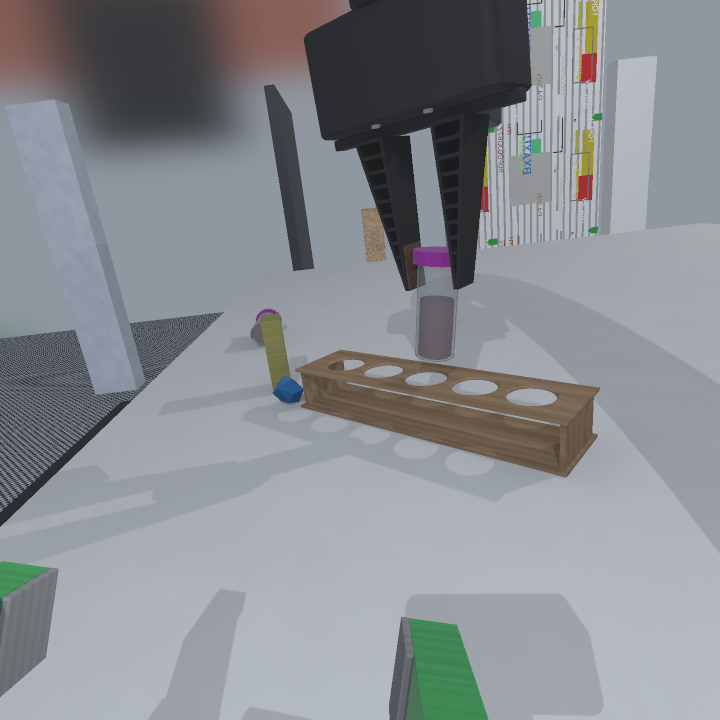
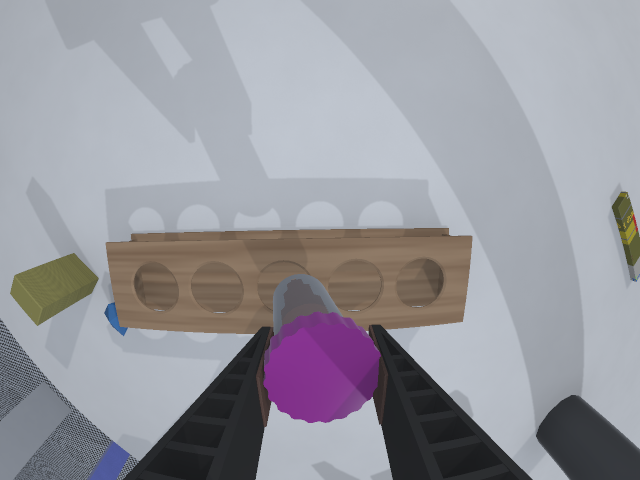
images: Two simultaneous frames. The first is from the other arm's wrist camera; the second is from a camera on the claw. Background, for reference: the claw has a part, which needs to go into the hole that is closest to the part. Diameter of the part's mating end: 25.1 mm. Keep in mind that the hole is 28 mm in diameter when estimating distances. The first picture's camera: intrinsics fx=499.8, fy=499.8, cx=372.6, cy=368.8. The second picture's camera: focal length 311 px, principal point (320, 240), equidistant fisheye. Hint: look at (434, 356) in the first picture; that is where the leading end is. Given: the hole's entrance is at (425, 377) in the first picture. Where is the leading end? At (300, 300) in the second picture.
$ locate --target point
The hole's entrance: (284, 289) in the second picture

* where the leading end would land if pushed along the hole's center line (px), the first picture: (436, 378)
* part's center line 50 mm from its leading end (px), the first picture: (438, 278)
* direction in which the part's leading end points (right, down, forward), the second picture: [-0.15, -0.12, 0.98]
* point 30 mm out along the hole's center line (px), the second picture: (280, 312)
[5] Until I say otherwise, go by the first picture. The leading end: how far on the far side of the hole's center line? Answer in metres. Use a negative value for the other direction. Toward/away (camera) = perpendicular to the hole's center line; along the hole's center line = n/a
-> -0.004
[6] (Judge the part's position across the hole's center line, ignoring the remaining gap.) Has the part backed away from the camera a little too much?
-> No
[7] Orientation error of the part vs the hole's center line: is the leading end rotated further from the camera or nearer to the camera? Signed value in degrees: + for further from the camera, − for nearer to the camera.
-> +1
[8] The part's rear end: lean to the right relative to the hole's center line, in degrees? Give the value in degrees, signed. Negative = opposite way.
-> +6
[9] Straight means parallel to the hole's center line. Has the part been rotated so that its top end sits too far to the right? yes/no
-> yes
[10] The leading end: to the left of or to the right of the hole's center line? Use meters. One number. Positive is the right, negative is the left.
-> +0.007
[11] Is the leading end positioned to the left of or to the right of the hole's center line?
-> right
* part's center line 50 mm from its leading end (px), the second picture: (315, 349)
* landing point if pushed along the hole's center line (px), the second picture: (300, 288)
